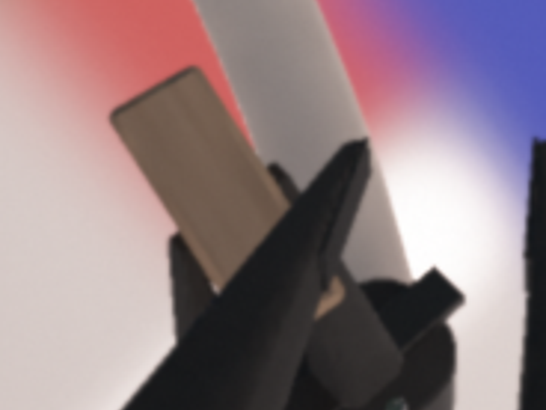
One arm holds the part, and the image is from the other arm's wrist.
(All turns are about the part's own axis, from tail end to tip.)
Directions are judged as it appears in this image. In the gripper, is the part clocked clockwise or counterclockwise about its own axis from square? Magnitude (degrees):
Clockwise, 4°

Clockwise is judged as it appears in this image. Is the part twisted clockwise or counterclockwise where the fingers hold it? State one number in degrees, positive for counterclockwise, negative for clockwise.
-4

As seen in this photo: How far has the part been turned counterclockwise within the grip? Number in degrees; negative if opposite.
-4
